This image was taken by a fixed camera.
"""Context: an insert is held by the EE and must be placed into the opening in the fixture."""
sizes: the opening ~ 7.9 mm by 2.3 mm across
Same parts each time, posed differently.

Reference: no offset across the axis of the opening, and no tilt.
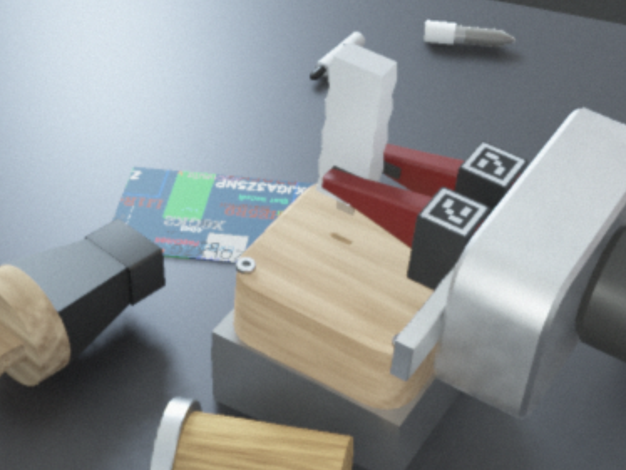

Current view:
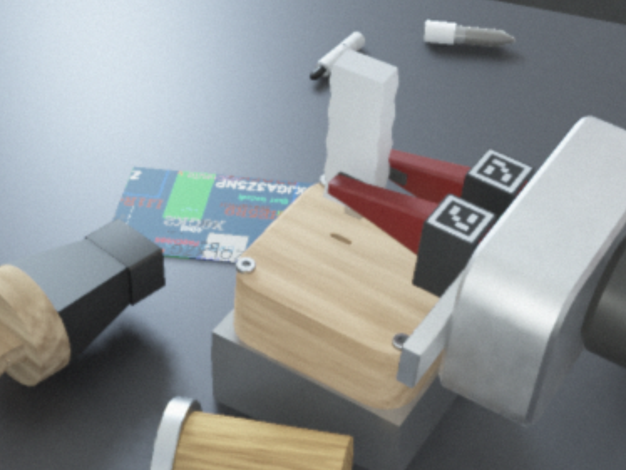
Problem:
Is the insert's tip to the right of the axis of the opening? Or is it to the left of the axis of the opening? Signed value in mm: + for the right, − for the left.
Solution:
2.9
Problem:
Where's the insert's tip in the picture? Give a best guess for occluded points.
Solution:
[353, 215]
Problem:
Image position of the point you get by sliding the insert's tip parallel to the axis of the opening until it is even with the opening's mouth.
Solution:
[349, 242]
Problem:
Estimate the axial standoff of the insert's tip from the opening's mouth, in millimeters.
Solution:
12.1

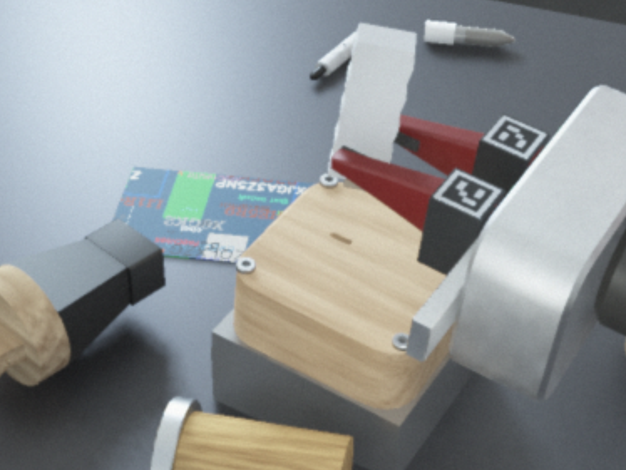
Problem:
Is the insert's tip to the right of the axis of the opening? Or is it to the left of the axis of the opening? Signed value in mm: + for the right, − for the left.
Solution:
1.8
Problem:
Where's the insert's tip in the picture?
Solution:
[353, 187]
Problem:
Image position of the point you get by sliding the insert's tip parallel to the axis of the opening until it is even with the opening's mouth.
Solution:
[345, 245]
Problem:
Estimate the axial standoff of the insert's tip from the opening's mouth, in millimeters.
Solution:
25.8

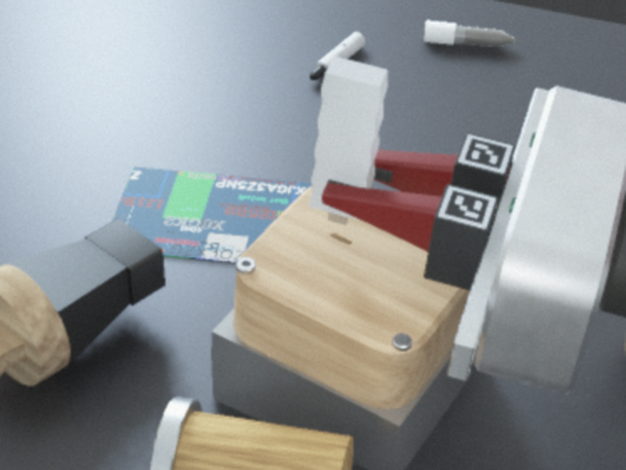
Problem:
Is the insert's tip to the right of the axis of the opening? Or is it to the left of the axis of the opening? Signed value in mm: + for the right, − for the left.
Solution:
-2.0
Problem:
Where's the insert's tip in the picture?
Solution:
[337, 221]
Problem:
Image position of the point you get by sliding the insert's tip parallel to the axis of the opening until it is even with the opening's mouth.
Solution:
[335, 239]
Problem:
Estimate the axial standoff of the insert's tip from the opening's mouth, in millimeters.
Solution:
8.3

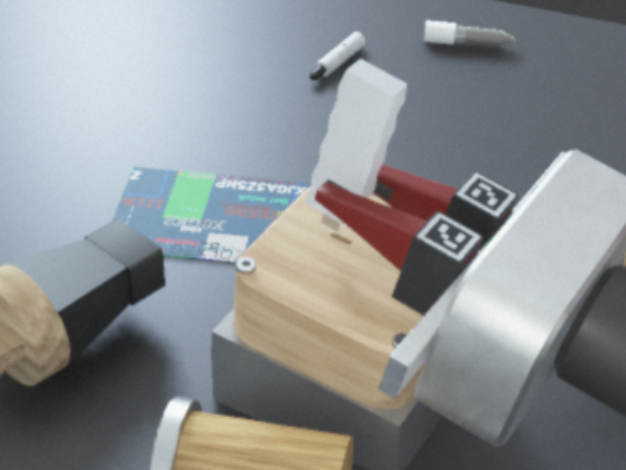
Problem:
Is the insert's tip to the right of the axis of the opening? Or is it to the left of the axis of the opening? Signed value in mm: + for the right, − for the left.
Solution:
-4.4
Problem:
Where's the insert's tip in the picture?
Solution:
[329, 225]
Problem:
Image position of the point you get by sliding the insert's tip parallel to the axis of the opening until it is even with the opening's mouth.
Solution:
[327, 239]
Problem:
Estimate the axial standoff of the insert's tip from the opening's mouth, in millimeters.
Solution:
6.4
